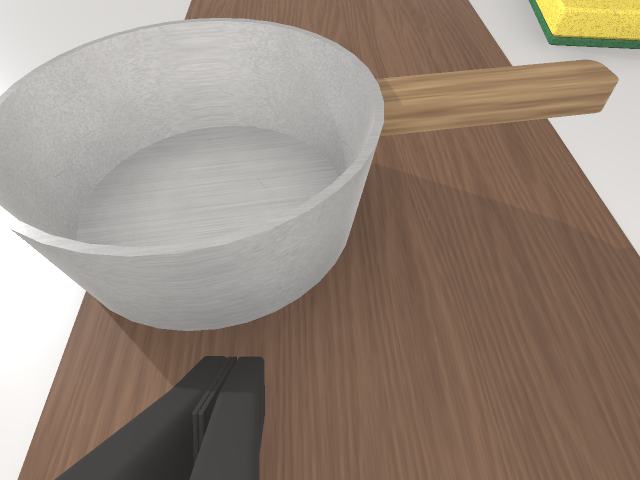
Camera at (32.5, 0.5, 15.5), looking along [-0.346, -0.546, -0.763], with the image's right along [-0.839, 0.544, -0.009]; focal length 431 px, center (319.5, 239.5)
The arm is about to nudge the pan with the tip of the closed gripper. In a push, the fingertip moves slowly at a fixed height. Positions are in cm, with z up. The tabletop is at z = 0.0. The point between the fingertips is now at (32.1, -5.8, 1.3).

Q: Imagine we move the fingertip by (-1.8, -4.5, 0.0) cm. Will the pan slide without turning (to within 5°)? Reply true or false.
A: true

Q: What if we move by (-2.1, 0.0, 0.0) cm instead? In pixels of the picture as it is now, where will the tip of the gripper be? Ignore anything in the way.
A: (286, 356)

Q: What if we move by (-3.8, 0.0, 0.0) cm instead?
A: (326, 332)

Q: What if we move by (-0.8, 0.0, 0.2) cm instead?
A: (253, 373)

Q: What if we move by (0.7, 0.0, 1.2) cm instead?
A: (207, 385)

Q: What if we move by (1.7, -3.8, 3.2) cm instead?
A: (115, 279)
